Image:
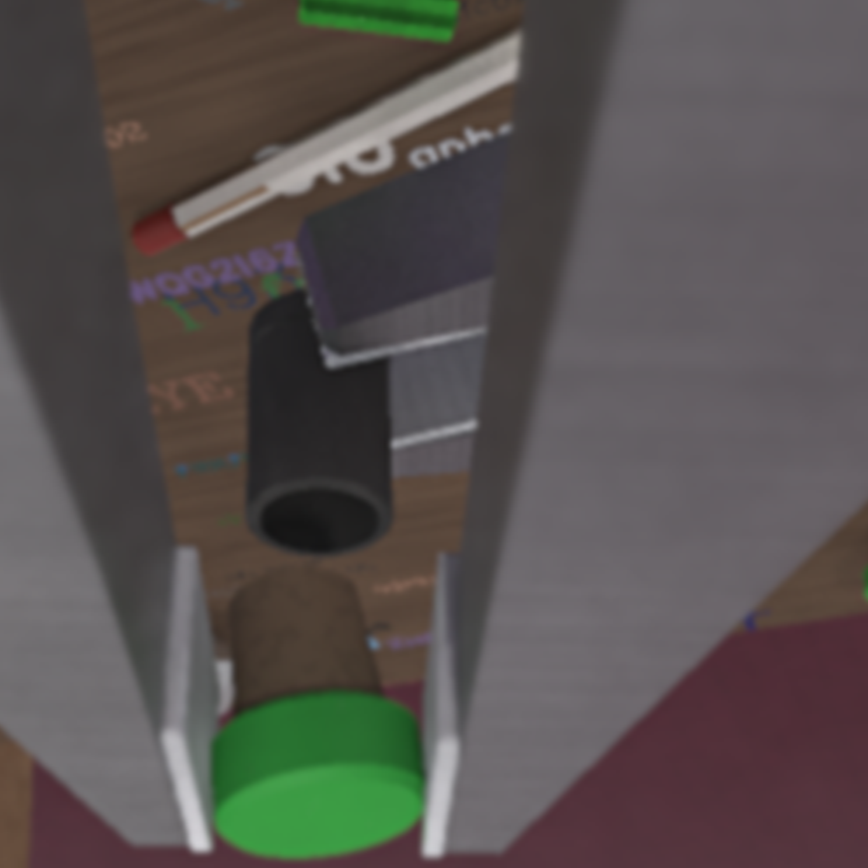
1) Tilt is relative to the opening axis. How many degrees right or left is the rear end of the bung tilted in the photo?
7.3° right.
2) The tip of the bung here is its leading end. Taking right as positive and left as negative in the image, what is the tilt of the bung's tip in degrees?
-7.3°
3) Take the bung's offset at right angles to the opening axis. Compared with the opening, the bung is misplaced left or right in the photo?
Left
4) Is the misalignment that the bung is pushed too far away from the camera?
No
